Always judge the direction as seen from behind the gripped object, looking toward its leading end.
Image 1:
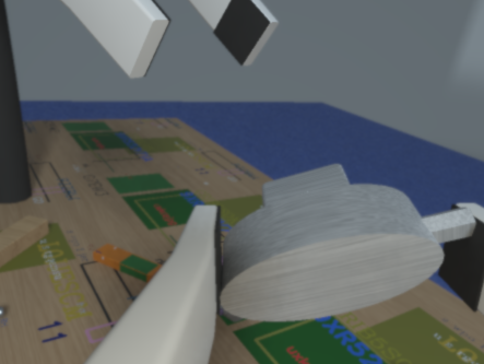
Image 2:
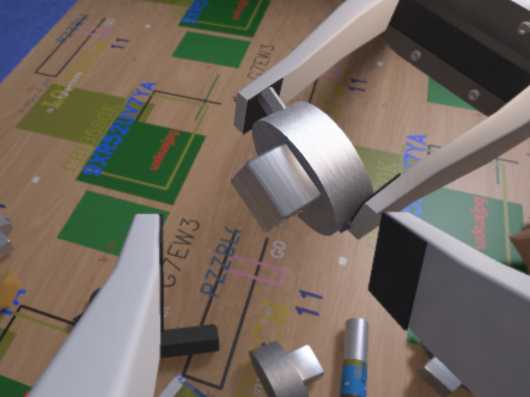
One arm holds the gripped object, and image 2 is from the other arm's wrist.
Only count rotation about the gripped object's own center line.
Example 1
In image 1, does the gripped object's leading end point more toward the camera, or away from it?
away

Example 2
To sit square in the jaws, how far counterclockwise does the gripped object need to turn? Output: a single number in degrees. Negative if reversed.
-17

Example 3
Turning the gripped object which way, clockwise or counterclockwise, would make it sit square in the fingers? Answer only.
clockwise
